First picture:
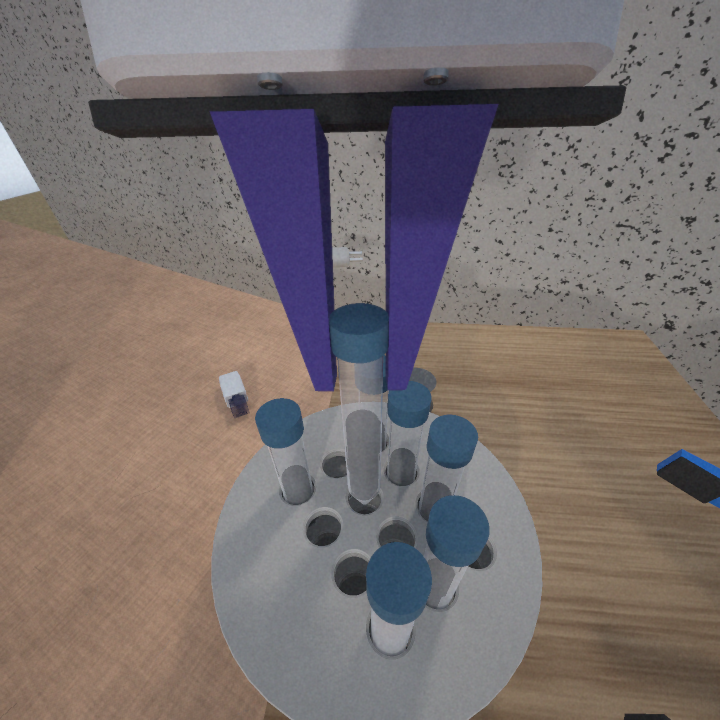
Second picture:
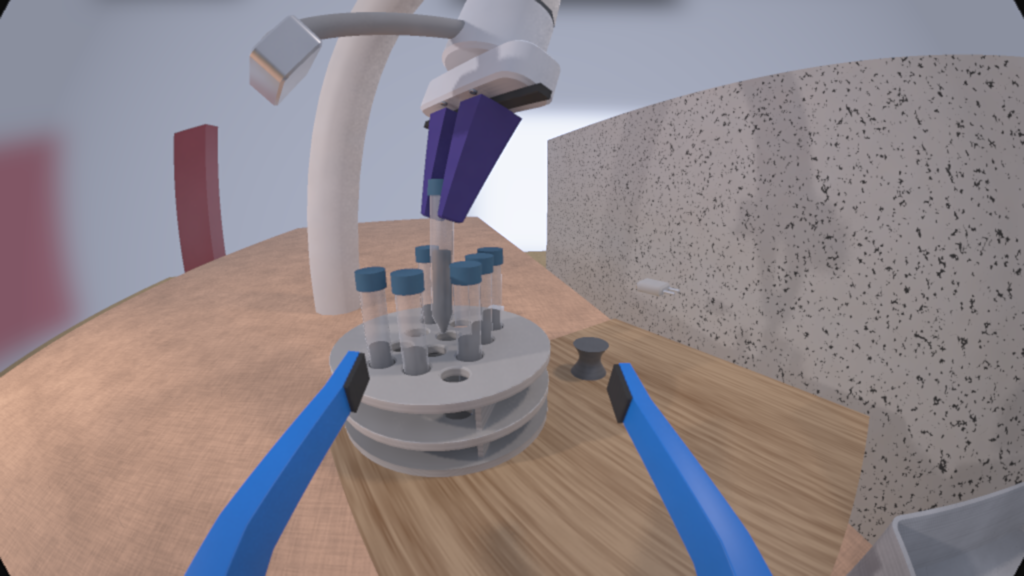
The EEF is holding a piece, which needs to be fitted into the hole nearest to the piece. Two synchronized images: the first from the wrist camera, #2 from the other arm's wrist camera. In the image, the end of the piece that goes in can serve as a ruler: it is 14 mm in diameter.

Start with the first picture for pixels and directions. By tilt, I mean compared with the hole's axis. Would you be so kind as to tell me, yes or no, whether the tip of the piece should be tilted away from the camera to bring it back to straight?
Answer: Yes
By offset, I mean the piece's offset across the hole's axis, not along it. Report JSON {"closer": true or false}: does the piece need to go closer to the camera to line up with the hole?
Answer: {"closer": false}
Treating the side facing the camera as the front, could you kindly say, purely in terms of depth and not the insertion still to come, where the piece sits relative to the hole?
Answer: In front of it
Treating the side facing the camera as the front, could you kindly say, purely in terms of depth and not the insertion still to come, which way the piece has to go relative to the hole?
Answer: Toward the back
